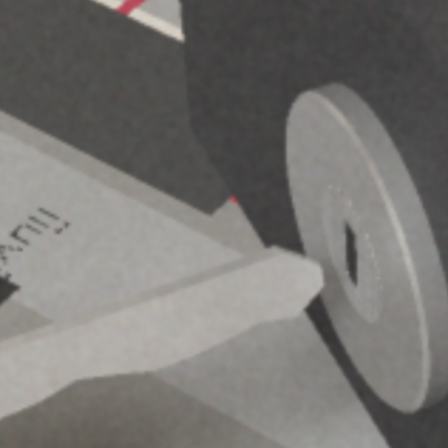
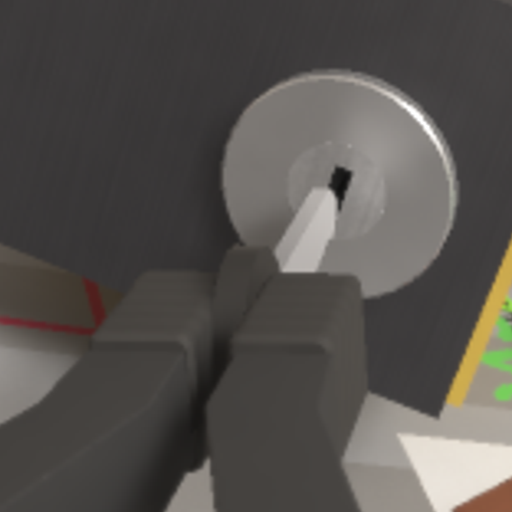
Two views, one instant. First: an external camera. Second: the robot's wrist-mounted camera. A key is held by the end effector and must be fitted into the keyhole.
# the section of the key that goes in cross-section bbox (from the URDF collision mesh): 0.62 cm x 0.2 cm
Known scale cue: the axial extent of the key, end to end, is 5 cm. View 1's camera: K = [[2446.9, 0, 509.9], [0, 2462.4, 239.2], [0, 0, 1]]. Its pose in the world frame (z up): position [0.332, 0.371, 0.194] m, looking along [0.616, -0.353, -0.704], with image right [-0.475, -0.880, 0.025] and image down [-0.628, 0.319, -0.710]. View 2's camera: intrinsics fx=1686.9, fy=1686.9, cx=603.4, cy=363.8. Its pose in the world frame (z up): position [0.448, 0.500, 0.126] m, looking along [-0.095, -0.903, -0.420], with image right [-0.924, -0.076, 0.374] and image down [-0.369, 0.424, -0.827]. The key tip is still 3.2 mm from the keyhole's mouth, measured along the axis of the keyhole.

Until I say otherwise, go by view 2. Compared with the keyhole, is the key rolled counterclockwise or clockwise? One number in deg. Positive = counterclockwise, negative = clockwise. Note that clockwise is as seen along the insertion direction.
22
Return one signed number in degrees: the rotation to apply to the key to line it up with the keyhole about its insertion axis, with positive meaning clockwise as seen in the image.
22
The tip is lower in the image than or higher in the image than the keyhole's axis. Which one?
Lower
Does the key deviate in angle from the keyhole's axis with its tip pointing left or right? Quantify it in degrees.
Left, 4°
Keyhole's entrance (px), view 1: (351, 254)
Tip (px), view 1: (317, 271)
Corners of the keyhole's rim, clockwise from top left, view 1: (345, 218), (356, 235), (358, 290), (346, 272)
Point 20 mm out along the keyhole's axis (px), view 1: (131, 330)
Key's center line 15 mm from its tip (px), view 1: (155, 329)
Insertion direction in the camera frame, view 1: [0.89, -0.31, 0.34]
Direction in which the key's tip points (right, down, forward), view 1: [0.86, -0.31, 0.40]
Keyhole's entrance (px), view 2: (336, 191)
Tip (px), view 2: (327, 205)
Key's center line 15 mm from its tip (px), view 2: (303, 248)
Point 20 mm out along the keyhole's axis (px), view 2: (293, 250)
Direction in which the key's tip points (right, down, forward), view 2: [0.03, -0.40, 0.92]
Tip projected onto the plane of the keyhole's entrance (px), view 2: (333, 196)
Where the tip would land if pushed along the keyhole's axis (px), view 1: (351, 259)
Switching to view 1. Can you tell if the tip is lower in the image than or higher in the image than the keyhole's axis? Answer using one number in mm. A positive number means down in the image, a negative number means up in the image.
0.4
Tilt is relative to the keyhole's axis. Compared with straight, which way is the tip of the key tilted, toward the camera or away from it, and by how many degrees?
Away from the camera, 4°
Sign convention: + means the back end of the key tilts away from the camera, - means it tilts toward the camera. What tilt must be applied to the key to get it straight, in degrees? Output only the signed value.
+4
